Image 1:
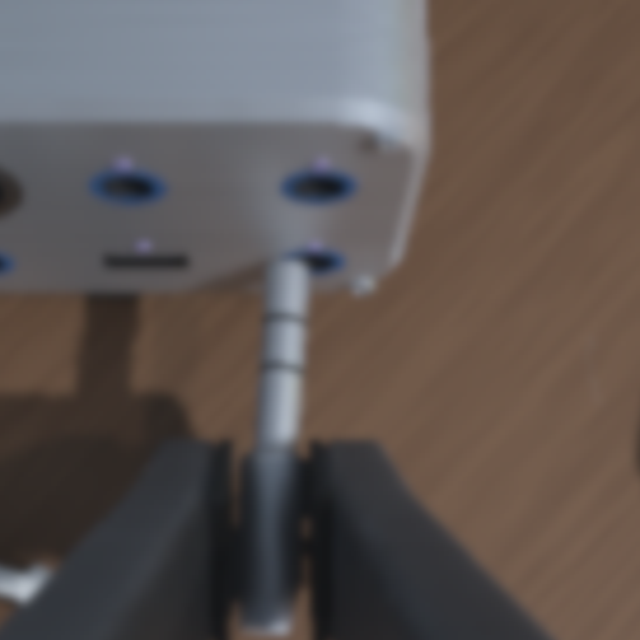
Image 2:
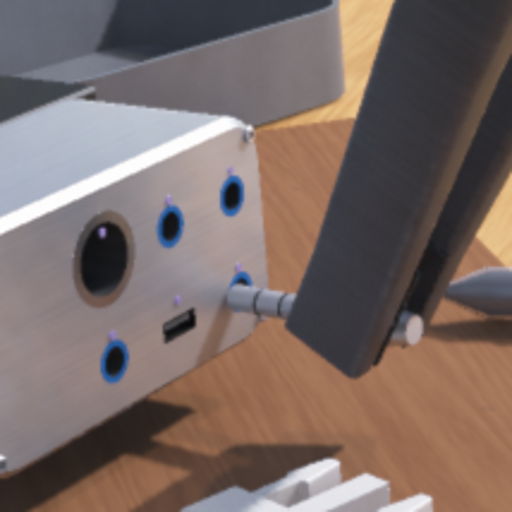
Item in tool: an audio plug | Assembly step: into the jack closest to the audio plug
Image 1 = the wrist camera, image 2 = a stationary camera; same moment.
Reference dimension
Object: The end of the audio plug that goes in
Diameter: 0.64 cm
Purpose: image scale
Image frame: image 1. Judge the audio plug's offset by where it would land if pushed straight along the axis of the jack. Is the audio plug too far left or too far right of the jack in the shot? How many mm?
Left, 3.6 mm
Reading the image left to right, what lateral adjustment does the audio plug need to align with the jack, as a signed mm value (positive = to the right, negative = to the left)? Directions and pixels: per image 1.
+3.6 mm
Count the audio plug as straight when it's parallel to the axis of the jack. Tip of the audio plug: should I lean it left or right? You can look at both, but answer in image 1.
Left.
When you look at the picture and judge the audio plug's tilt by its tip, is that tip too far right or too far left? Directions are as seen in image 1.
The tip is too far right.
